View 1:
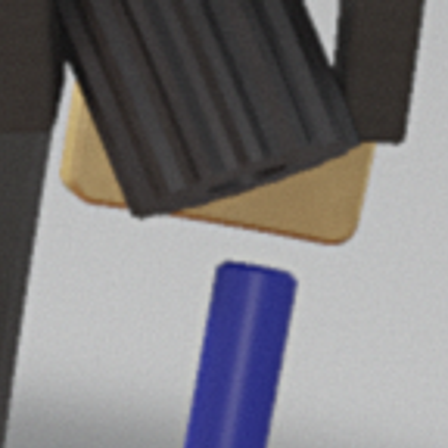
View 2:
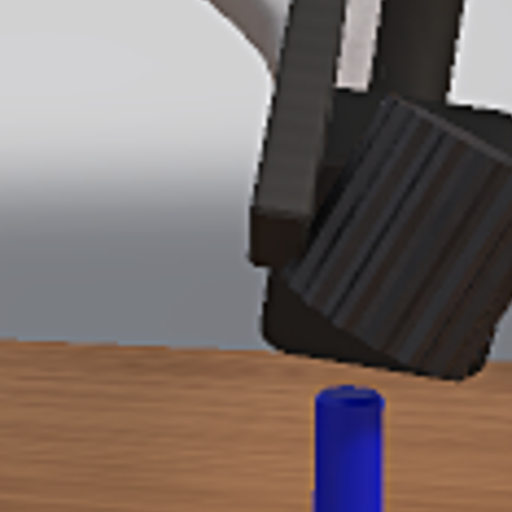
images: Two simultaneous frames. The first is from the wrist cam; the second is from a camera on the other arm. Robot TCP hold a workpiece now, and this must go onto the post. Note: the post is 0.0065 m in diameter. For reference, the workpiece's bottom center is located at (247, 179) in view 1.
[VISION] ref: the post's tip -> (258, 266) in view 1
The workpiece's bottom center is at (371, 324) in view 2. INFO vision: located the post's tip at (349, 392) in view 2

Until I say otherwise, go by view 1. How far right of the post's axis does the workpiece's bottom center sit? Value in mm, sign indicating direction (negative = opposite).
-2

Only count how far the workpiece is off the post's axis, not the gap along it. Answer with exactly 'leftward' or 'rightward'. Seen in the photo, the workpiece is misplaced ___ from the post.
leftward

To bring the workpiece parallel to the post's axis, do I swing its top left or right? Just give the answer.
right

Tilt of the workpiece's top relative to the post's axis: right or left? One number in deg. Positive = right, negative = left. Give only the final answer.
-30
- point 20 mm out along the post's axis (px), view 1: (302, 26)
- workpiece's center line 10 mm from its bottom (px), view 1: (201, 67)
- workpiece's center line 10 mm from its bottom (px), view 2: (429, 231)
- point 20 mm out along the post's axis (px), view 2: (351, 181)
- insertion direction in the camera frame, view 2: [0.02, 0.99, 0.16]
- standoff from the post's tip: 7 mm
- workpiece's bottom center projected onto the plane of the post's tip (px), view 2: (370, 398)
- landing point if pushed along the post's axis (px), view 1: (231, 263)

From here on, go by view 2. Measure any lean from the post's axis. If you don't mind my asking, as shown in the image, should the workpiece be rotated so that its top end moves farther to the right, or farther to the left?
Its top end should move 30° farther to the left.

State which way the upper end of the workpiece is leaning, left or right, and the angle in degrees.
Right, 30 degrees

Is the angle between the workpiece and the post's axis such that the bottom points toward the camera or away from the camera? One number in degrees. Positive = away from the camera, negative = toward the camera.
1
